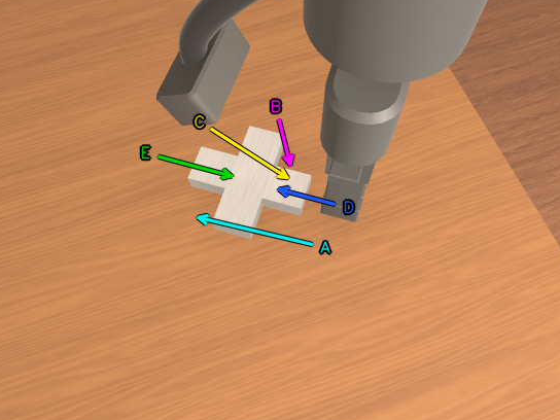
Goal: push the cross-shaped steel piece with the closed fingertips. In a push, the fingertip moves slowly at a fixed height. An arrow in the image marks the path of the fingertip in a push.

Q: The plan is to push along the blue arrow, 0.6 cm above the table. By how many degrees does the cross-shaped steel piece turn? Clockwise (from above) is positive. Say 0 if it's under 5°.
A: 0
